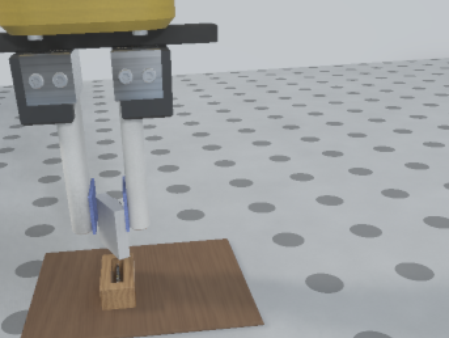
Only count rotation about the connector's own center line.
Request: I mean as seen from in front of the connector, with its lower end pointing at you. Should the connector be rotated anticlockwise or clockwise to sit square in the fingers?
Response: Anticlockwise
